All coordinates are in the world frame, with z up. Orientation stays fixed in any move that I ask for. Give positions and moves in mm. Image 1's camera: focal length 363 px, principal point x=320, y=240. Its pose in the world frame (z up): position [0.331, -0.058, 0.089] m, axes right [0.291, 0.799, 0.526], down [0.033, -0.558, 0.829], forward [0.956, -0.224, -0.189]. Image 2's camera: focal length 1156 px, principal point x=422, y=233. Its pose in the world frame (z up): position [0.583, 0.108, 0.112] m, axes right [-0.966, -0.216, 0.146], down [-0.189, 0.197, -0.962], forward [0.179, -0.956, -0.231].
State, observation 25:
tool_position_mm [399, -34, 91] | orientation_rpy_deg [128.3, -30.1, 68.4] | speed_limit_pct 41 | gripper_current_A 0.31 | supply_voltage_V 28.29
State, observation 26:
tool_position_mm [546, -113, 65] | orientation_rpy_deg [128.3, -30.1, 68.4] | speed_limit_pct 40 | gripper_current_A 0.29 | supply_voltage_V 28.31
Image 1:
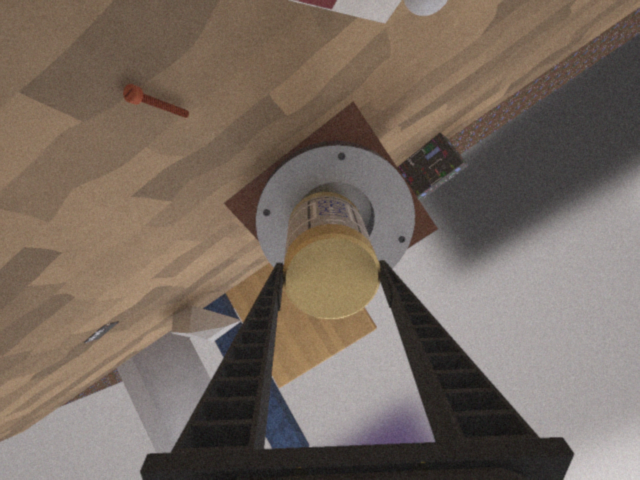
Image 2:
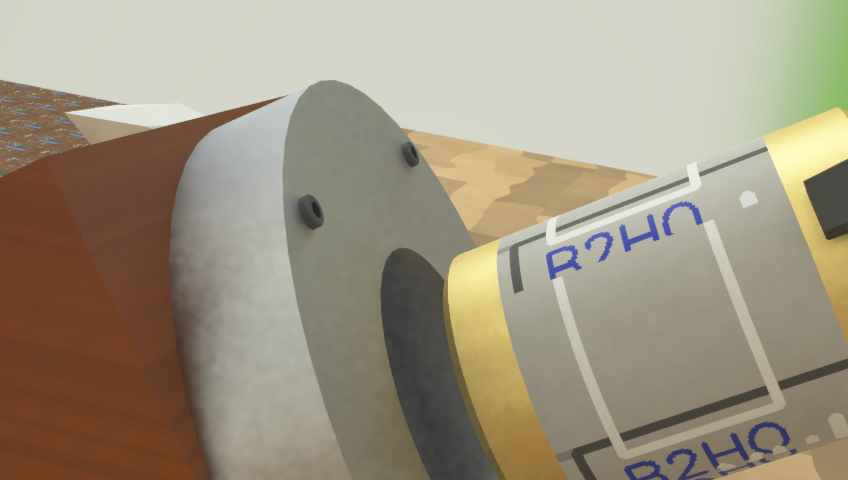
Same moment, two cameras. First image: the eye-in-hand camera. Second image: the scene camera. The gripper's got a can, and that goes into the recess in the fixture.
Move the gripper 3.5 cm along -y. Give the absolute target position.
[546, -148, 65]

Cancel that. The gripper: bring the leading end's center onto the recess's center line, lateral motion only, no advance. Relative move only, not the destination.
[2, 8, 3]

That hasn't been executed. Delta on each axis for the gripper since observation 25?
[147, -79, -26]
